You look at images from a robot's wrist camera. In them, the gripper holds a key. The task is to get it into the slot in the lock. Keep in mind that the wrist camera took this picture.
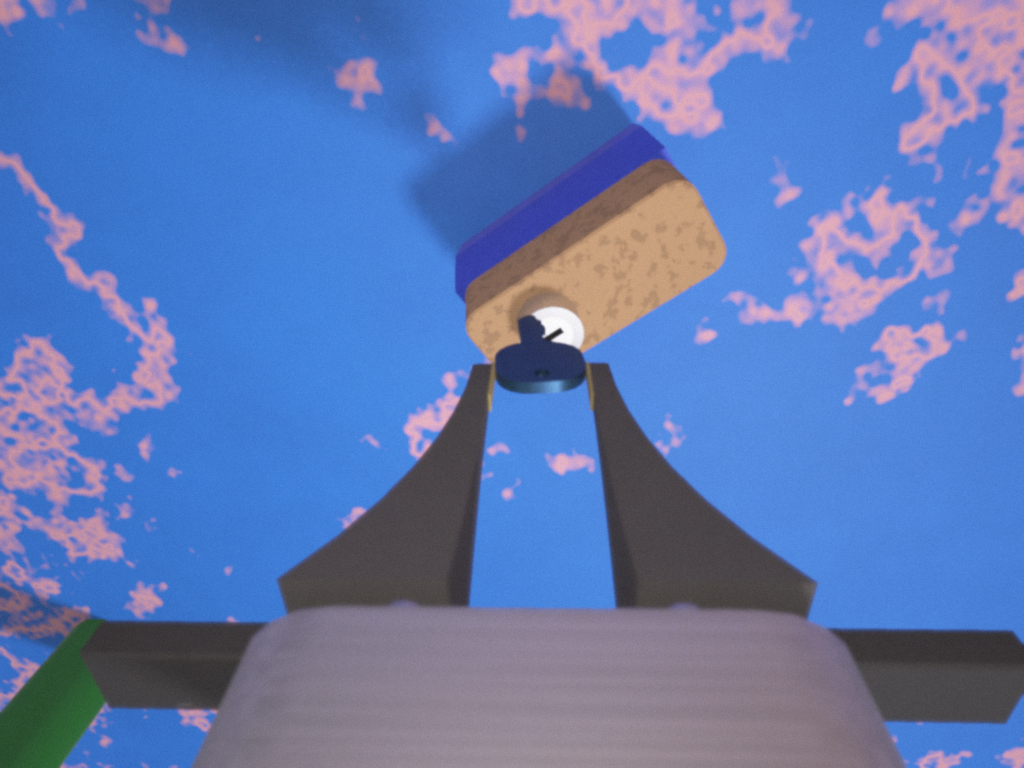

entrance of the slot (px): (551, 336)
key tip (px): (530, 318)
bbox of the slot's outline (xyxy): [537, 326, 565, 346]
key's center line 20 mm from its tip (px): (535, 346)
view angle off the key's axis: 23°
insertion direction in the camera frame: [-0.07, -0.56, 0.82]
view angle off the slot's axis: 31°
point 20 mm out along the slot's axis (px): (559, 369)
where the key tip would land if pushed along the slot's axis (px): (528, 307)
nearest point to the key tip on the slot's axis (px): (554, 347)
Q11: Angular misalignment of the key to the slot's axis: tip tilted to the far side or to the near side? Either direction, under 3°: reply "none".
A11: far side
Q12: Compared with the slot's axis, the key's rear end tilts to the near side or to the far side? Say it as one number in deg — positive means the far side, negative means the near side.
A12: -6
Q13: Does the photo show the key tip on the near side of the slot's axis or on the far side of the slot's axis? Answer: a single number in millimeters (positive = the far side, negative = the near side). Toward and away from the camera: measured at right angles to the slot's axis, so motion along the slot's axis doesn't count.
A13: -12
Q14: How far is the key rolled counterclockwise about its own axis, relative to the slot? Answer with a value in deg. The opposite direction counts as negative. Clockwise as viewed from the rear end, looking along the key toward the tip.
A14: -33
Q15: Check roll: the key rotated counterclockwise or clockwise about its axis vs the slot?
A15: clockwise
